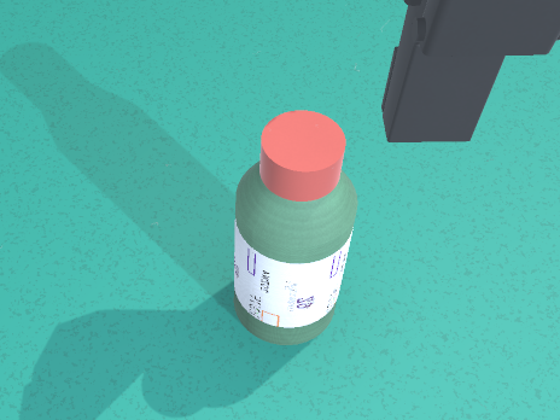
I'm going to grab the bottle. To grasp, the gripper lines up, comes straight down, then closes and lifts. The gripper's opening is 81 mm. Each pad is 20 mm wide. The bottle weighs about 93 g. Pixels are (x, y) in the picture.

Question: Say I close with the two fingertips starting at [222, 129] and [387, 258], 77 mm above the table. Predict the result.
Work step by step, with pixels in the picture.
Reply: Way in: clear.
The fingers overlap it by 24 mm from their tips.
Width at the pads: 35 mm
Once gripped, the pads press on it about 30° from head-on.
Weight: about 93 g
Center of mass: [291, 241], 1 mm horizontally from the middle of where it's gripped
The pads can hold that.
Answer: It's held firmly, and lifts cleanly.
